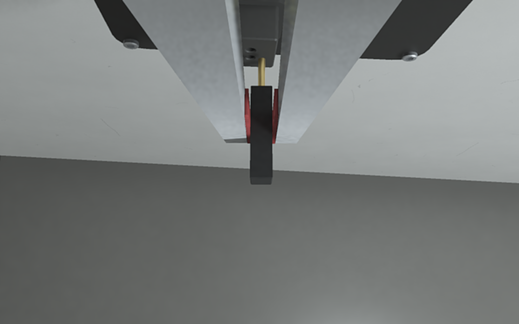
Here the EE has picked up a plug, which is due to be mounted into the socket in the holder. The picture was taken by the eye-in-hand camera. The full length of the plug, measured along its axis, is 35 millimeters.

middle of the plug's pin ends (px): (261, 62)
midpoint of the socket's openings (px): (250, 54)
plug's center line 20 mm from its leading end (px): (261, 129)
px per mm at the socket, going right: 3.5
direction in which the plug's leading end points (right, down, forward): [0.00, -0.98, 0.20]
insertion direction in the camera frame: [0.03, -0.98, 0.21]
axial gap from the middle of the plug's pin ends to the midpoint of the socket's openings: 1.5 mm
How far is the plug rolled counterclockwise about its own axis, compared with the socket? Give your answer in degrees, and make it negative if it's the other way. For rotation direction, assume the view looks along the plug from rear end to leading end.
2.8
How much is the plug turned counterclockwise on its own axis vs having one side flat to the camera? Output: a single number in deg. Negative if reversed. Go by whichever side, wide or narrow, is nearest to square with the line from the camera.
0.0
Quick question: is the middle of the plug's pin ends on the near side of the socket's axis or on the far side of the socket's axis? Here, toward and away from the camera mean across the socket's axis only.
far side
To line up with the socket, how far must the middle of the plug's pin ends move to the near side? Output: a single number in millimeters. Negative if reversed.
2.5
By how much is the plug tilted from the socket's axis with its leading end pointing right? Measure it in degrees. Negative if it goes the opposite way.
-1.3
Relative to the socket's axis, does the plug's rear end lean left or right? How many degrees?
1.3° right
